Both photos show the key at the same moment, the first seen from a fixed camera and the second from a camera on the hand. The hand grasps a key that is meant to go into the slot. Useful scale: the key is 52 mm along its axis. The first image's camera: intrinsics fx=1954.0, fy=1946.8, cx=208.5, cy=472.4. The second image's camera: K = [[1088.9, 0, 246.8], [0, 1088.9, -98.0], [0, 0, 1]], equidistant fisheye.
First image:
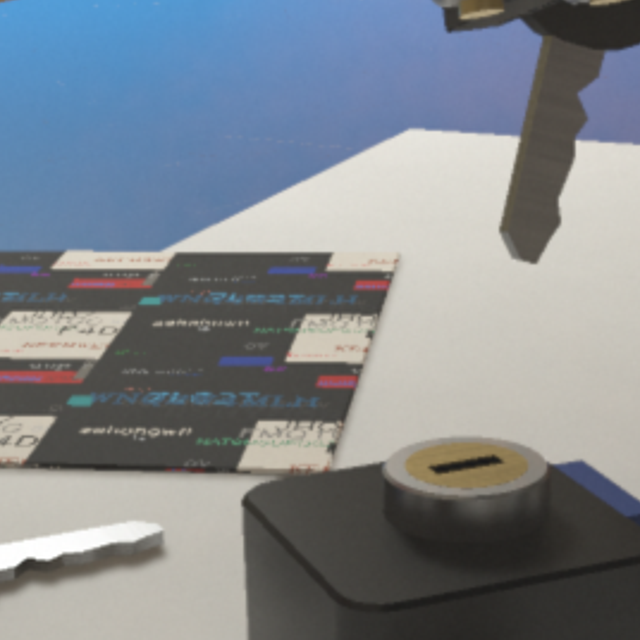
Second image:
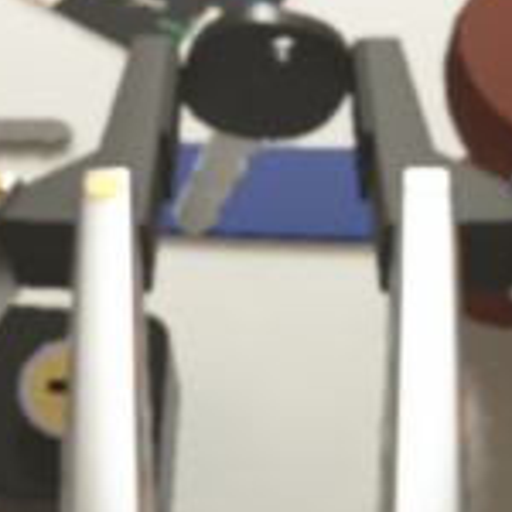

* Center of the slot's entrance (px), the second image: (70, 387)
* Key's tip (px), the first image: (524, 261)
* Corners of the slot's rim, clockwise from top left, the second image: (48, 378), (95, 381), (94, 396), (46, 392)
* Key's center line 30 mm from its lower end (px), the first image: (579, 21)

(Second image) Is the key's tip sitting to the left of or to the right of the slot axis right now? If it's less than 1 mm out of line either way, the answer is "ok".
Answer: Right

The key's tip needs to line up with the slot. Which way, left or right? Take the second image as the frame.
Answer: Left
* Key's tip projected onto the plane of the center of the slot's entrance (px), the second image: (195, 266)
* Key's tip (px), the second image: (190, 229)
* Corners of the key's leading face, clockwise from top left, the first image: (512, 259), (521, 260), (537, 264), (528, 263)

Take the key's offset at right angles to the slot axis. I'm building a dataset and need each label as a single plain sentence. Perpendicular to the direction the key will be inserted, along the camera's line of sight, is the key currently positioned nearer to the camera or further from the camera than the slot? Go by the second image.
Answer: It is positioned further from the camera.

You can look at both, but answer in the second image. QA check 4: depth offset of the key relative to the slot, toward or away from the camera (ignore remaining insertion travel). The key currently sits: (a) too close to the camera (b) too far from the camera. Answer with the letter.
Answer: b

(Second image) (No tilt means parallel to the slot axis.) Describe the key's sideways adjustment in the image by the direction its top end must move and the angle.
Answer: Left, 21.2°

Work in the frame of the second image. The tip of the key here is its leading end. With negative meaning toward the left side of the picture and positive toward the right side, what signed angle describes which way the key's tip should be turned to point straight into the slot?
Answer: +21.2°
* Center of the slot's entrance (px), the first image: (466, 464)
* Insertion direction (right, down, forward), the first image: [0.05, 0.93, 0.37]
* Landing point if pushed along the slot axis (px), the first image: (522, 373)
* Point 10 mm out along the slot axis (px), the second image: (61, 367)
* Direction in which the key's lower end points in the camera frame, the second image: [-0.32, 0.77, 0.55]

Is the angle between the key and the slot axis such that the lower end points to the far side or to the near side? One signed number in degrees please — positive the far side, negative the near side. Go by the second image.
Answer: -3.6

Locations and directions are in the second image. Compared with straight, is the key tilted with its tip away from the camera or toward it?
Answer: It's tilted with its tip toward the camera.
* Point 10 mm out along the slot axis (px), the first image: (466, 381)

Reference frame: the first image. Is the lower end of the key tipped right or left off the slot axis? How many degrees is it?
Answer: Left, 12.2 degrees

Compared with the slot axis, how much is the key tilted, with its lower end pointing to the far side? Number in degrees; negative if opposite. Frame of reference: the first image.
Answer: -17.8
